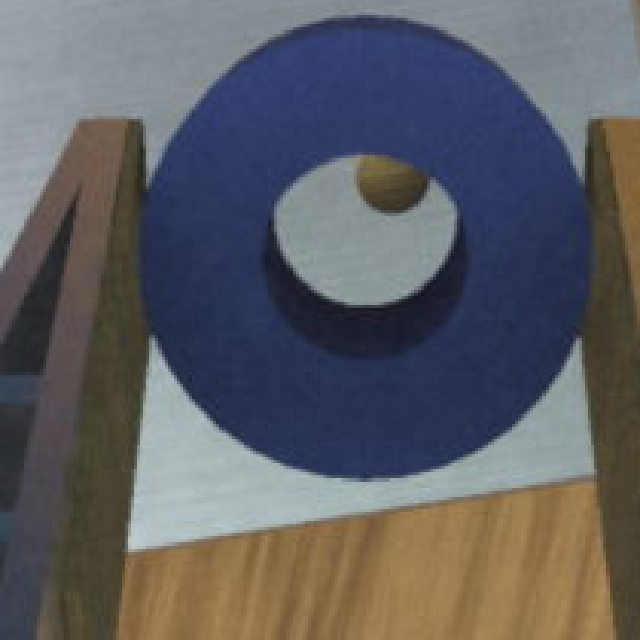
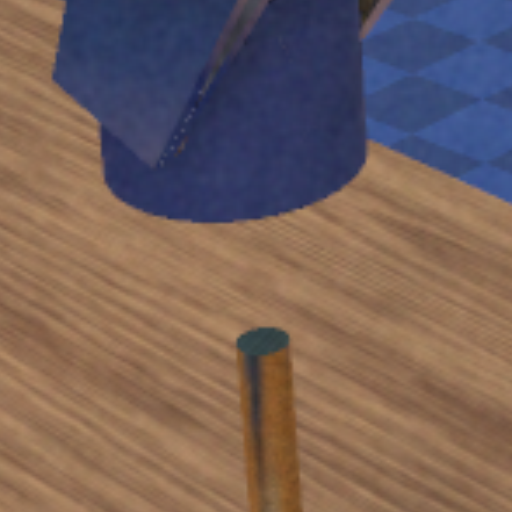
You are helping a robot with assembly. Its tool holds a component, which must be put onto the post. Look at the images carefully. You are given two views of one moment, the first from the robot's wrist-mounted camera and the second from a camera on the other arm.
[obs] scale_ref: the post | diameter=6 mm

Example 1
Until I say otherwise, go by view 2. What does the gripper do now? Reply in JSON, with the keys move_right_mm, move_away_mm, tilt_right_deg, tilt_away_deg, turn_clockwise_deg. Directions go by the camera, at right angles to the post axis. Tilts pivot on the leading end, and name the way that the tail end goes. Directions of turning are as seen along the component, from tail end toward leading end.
{"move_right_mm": 1.4, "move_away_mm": 1.7, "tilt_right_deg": 0, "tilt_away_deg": 0, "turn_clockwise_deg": 0}

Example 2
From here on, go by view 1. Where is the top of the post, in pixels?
(392, 178)

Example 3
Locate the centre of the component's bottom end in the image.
(365, 215)

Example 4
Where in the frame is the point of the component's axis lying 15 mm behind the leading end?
(365, 246)

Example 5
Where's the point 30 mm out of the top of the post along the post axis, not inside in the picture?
(397, 228)

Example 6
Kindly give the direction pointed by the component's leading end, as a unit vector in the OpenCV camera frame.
[0.00, -0.13, 0.99]

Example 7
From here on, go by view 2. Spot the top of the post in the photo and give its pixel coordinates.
(263, 341)

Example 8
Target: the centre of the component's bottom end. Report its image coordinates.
(236, 161)

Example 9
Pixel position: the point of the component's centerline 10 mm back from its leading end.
(230, 77)

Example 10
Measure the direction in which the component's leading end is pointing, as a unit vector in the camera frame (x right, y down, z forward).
[0.03, 0.95, 0.30]

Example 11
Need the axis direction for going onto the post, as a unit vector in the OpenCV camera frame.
[0.03, 0.95, 0.30]

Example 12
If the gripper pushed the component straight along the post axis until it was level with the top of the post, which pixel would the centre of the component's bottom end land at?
(250, 350)

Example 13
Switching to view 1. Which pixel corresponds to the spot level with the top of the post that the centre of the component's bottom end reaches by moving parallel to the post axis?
(365, 178)
